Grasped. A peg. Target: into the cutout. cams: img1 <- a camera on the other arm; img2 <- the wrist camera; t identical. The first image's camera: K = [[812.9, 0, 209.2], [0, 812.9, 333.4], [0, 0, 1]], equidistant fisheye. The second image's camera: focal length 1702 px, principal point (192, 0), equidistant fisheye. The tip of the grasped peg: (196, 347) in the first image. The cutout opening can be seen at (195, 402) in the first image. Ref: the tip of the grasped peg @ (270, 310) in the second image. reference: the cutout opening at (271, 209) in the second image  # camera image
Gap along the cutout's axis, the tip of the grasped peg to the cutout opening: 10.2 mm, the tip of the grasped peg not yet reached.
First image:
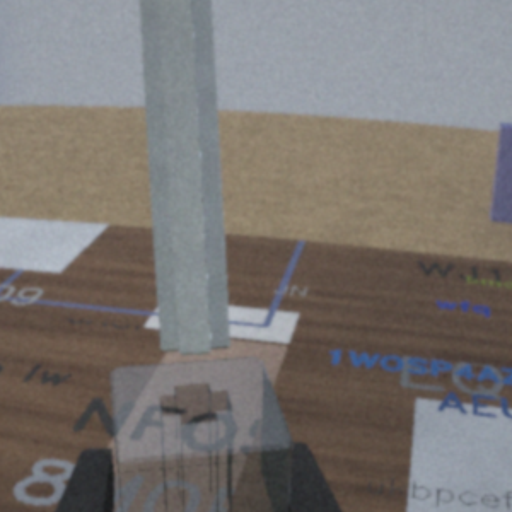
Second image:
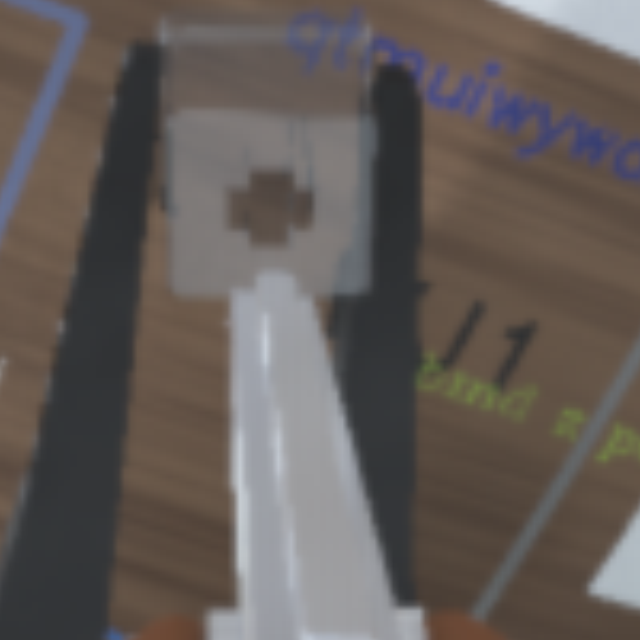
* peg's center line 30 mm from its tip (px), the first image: (179, 56)
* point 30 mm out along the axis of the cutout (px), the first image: (190, 149)
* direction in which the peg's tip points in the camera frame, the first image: [0.06, 0.98, 0.20]
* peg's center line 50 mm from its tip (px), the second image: (297, 493)
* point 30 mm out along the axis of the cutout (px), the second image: (284, 386)
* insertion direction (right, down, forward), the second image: [0.01, -0.35, 0.94]
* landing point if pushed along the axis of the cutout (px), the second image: (266, 255)
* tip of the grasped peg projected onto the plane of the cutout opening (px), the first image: (197, 427)
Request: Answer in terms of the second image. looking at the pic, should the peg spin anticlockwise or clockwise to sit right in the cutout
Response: anticlockwise
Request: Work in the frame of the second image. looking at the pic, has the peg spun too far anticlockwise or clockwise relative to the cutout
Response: clockwise
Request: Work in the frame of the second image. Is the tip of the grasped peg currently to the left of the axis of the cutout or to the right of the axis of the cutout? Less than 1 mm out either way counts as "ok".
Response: ok
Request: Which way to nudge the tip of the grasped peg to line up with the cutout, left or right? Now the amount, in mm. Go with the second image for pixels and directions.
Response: right, 0.7 mm
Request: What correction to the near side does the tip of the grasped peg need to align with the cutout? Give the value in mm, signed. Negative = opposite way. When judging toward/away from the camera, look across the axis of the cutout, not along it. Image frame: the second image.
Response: 4.8
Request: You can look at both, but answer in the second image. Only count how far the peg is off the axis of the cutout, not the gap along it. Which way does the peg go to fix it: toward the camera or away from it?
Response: Toward the camera, 4.8 mm.
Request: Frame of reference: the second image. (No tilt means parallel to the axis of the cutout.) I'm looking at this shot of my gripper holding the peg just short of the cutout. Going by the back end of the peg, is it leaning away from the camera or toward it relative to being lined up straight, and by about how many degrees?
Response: Toward the camera, 18°
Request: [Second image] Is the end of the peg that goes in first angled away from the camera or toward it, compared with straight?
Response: away
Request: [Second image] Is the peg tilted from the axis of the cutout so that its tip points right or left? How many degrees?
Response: left, 1°
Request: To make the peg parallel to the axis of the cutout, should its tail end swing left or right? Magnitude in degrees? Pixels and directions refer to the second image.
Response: left, 1°
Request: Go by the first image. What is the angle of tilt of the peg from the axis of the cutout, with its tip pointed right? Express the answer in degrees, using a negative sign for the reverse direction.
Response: 2
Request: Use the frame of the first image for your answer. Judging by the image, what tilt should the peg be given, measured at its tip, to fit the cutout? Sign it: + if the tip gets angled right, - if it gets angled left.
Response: -2°
